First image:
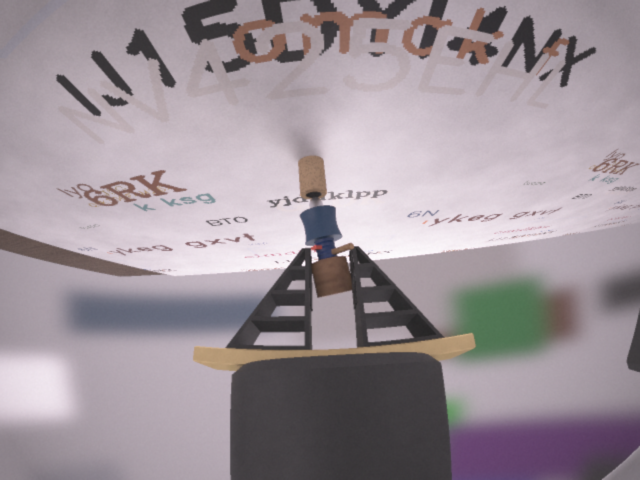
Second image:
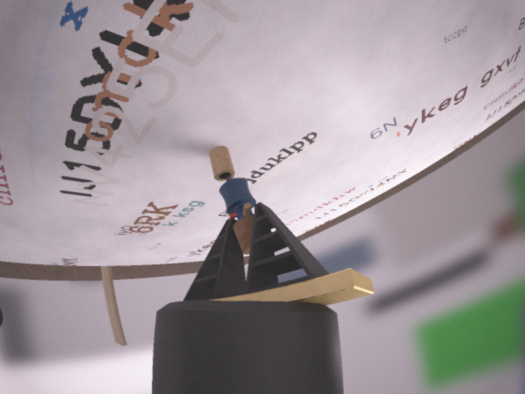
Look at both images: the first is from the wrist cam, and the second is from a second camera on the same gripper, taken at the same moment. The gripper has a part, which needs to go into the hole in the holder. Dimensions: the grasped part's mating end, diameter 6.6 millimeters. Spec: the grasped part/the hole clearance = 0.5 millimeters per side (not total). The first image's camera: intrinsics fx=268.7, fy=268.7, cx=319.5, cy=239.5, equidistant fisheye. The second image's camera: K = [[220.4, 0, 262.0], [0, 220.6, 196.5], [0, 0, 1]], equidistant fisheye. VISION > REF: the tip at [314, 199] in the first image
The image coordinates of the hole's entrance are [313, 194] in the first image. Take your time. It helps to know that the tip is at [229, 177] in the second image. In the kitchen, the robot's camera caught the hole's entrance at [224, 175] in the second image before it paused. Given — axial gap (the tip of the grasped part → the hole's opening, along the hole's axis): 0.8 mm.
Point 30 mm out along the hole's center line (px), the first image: [319, 258]
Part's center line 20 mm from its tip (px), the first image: [323, 239]
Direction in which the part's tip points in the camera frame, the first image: [-0.21, -0.95, 0.22]
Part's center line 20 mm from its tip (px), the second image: [241, 206]
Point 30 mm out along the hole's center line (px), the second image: [237, 223]
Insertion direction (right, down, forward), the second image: [-0.30, -0.88, 0.37]
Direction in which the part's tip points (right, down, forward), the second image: [-0.38, -0.82, 0.43]
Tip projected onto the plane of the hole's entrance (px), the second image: [229, 176]
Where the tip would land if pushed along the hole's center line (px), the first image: [314, 197]
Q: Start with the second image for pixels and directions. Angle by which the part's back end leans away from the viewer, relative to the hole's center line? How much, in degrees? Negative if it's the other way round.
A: -5
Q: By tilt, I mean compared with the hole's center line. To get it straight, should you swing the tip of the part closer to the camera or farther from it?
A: closer
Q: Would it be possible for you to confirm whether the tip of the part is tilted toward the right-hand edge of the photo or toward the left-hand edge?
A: It is tilted toward the left-hand edge.
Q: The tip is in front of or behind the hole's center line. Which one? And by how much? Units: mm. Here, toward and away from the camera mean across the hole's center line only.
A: Behind, 2 mm
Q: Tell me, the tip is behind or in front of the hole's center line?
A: Behind
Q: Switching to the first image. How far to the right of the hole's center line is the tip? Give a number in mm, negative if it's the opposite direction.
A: 0
